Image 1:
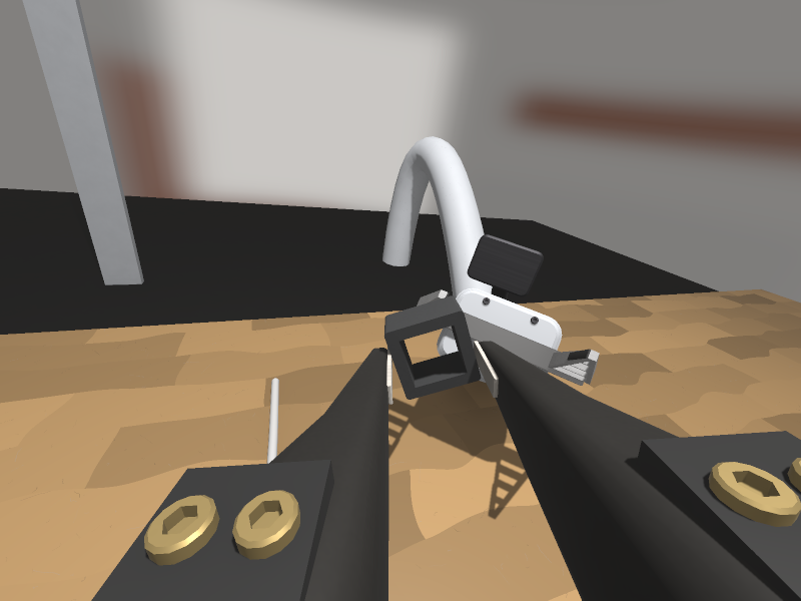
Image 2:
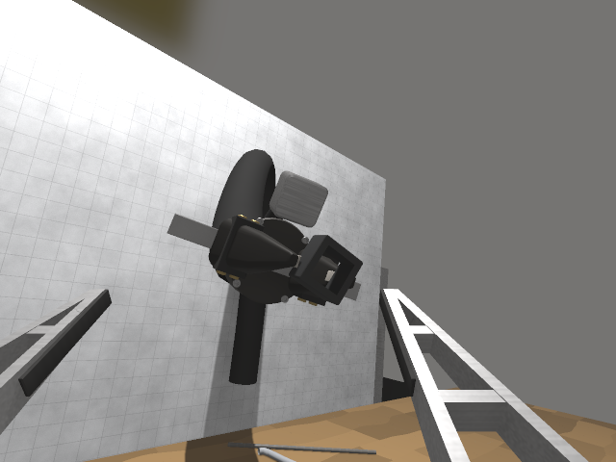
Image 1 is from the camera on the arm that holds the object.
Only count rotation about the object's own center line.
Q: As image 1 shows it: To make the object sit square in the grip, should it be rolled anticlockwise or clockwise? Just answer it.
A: clockwise
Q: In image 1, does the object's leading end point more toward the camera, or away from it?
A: away
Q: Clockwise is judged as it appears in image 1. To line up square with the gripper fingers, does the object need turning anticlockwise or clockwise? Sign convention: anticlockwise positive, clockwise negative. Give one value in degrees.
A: -14
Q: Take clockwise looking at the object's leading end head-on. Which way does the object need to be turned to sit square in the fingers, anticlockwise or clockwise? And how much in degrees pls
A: anticlockwise, 14 deg
